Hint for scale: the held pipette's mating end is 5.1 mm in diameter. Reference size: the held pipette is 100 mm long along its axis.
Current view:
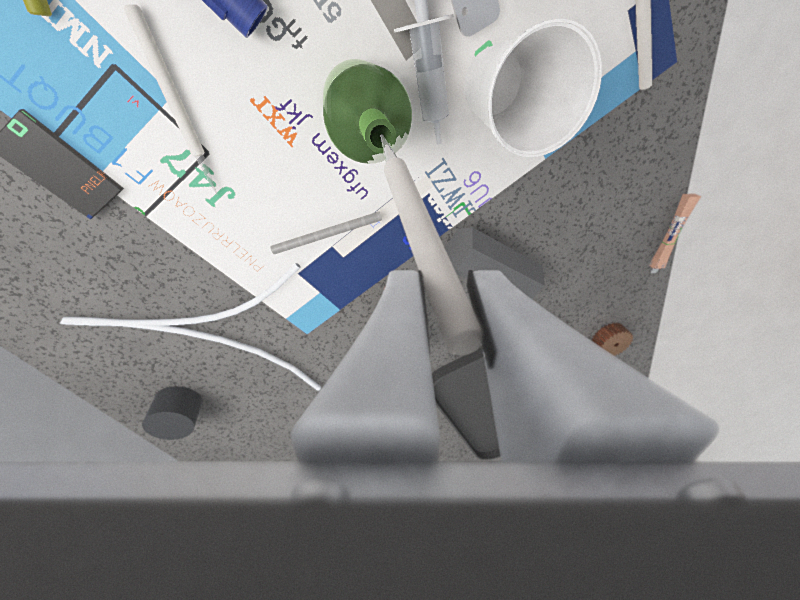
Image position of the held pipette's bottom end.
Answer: (381, 135)
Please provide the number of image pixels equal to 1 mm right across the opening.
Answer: 2.5
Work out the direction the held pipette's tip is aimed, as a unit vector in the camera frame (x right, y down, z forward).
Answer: [-0.20, -0.72, 0.66]
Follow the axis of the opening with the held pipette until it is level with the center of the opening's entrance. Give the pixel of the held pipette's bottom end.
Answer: (380, 133)
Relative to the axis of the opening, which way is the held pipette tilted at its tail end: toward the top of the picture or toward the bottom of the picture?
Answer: Down
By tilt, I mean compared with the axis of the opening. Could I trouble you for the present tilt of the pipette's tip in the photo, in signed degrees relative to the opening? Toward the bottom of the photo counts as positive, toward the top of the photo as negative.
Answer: -11°
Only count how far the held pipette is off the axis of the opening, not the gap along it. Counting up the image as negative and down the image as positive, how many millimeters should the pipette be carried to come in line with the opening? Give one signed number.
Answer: +1.1 mm
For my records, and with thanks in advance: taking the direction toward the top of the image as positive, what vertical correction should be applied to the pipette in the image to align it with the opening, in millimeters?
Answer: -1.1 mm
